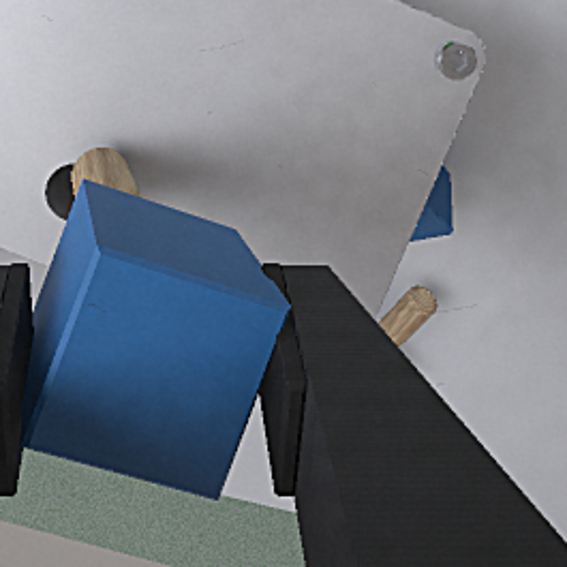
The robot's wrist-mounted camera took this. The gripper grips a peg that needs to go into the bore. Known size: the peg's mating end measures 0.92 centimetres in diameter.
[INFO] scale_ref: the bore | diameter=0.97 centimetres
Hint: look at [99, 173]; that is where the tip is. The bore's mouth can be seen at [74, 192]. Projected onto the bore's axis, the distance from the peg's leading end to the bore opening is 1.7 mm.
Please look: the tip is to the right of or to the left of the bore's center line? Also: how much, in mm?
3.5 mm right
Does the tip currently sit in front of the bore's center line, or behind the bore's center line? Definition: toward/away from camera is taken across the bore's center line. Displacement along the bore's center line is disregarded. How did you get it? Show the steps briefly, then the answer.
Tip at [99, 173], bore at [74, 192]
Gap along the axis ≈ 1.7 mm
Pushed straight in, it lands at [100, 170]
Its miss has a component of 25.9 px toward the viewer
Scale that way ≈ 6.0 px/mm
Offset = 25.9 / 6.0 = 4.3 mm
So: in front
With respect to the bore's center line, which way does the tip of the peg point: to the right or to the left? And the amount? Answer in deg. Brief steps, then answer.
Tip at [99, 173]
50 mm back along its center line: [141, 315]
If it were straight, that would be at [82, 313]
The difference has a component of 58.4 px to the right
At about 10.09 px/mm, that's 58.4 / 10.09 = 5.8 mm
Its tail end leans asin(5.8 / 50) = 7° that way, so its tip points to the left
So: 7 deg left
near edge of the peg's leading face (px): [103, 153]
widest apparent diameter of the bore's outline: 59 px
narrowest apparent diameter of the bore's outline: 58 px
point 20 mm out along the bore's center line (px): [65, 236]
